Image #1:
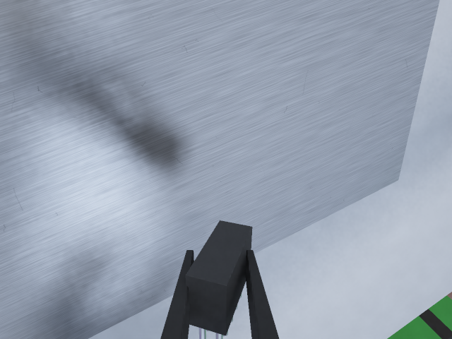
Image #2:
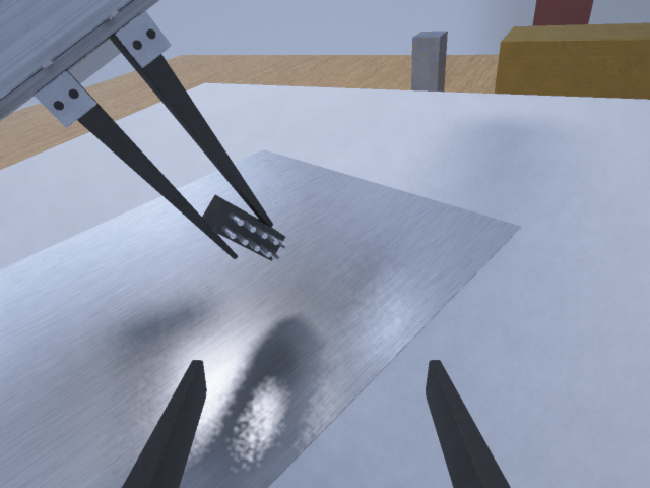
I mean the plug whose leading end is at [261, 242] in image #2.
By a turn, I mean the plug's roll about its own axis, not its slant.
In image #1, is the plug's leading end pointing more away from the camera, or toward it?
away
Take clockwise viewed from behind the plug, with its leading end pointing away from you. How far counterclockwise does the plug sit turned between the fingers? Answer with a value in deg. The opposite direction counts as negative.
-19
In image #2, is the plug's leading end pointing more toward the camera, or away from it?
toward
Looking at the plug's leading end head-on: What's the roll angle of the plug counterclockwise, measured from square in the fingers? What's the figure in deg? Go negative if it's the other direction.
+19
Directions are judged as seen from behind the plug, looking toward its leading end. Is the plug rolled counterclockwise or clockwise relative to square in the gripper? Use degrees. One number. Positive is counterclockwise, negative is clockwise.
-19
